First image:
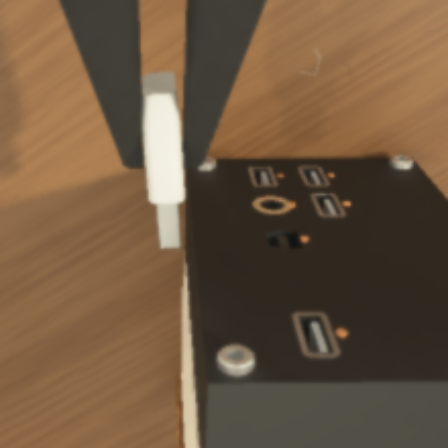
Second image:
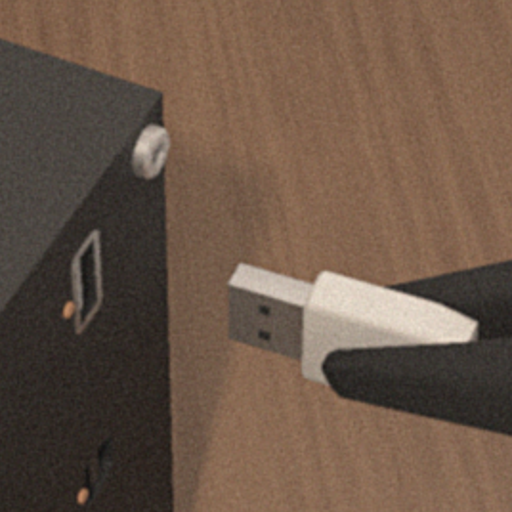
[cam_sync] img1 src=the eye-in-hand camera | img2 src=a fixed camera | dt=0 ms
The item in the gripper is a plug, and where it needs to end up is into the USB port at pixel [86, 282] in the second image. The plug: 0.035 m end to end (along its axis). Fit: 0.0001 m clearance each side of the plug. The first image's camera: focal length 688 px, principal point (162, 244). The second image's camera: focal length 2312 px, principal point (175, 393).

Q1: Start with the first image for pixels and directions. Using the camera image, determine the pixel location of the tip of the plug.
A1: (169, 235)
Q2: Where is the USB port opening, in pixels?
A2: (315, 333)
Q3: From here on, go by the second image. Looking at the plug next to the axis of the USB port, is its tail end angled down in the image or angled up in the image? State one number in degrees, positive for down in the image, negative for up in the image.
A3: -3
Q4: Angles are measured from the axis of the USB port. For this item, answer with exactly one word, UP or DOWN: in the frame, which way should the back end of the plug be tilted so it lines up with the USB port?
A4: DOWN
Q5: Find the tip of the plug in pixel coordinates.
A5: (233, 301)
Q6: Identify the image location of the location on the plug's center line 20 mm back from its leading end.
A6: (364, 340)
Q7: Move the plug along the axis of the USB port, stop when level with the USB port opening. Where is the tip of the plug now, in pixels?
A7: (187, 284)
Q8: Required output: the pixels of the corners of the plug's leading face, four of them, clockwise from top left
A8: (239, 261), (239, 318), (227, 339), (227, 283)
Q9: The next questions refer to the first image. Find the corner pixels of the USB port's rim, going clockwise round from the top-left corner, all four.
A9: (297, 315), (320, 315), (334, 353), (309, 353)
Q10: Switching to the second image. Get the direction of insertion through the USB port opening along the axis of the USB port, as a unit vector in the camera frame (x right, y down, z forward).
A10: [-0.89, -0.34, 0.30]
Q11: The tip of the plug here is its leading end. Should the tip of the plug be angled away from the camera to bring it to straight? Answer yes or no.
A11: yes
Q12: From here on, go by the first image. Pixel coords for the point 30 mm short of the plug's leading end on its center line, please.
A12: (160, 107)
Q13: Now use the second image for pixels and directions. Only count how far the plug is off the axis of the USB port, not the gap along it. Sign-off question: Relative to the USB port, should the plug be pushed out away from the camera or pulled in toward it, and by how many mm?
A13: In toward the camera, 39 mm
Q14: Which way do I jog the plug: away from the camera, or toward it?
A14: toward
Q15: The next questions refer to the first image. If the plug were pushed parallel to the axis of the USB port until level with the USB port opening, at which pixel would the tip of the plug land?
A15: (169, 262)
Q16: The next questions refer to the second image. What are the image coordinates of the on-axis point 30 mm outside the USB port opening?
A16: (299, 360)
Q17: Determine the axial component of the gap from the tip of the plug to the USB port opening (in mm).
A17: 7 mm
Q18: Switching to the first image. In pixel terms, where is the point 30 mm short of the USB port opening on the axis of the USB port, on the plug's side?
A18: (332, 196)
